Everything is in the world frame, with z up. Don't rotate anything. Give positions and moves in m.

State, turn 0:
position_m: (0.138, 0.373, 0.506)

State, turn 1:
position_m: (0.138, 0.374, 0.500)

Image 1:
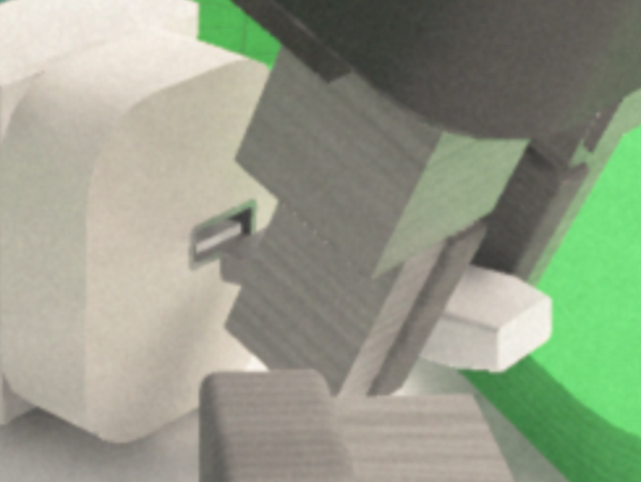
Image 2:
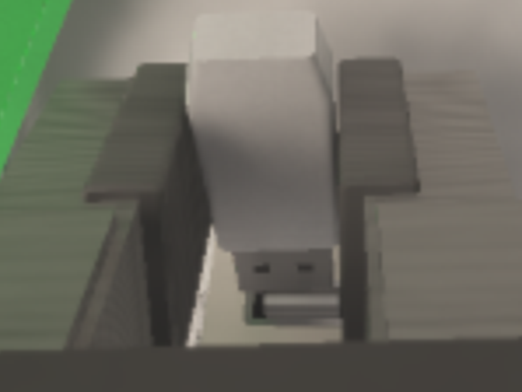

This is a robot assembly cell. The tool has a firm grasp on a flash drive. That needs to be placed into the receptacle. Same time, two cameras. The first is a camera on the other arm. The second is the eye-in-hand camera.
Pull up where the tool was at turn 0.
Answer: (0.138, 0.373, 0.506)
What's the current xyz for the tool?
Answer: (0.138, 0.374, 0.500)
